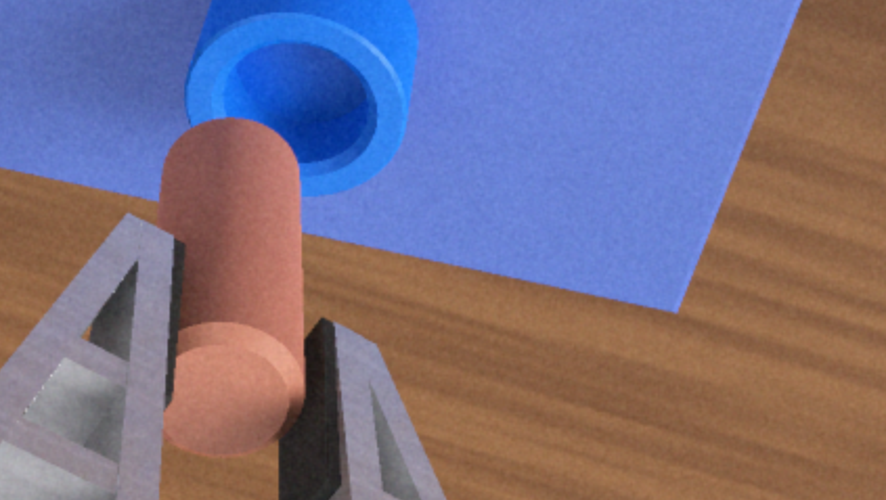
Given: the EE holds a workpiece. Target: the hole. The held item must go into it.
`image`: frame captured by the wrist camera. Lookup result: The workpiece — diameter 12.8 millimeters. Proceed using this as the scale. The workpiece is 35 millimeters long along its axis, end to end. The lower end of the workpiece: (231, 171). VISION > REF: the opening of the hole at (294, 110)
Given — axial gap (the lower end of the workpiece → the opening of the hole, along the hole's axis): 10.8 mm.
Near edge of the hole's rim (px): (309, 51)
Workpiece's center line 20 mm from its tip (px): (225, 291)
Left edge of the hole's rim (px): (222, 91)
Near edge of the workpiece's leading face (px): (242, 123)
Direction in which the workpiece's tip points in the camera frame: [0.00, -0.47, 0.88]
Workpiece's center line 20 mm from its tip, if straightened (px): (191, 315)
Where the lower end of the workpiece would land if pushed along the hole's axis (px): (249, 105)

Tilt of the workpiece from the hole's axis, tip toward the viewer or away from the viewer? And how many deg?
10° away

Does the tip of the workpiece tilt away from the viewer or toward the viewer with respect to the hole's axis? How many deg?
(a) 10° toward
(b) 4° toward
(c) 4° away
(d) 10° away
d

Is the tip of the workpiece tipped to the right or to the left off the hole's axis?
Left

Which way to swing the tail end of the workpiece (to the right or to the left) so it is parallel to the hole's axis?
Left
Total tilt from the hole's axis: 12°
